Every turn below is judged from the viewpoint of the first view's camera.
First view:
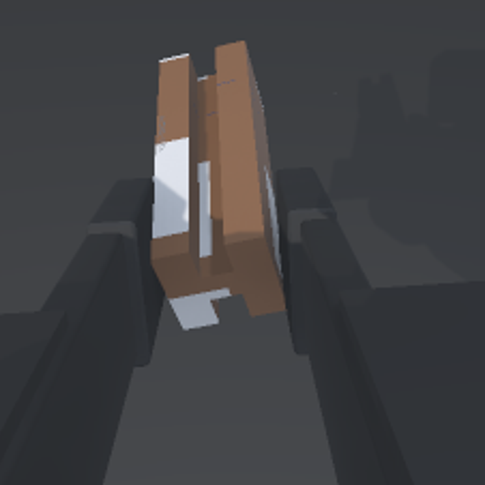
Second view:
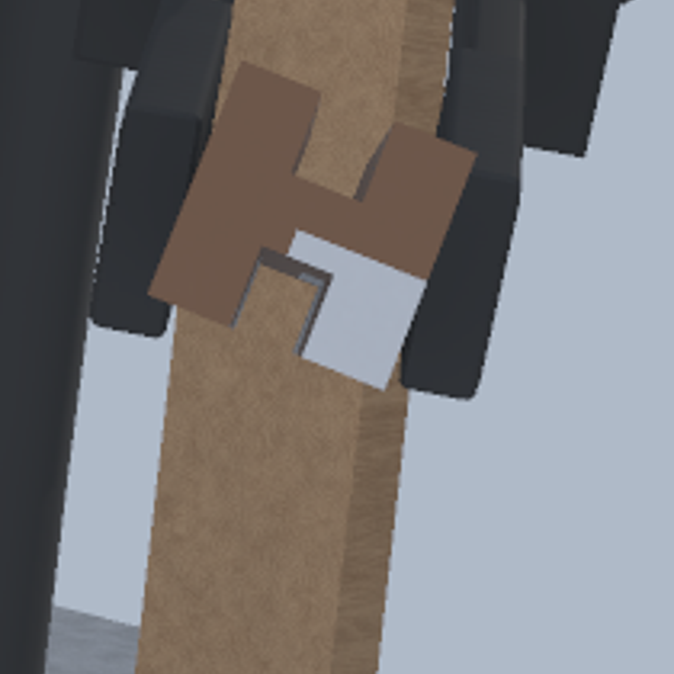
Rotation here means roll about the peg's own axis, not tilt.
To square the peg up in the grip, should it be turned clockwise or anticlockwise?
clockwise
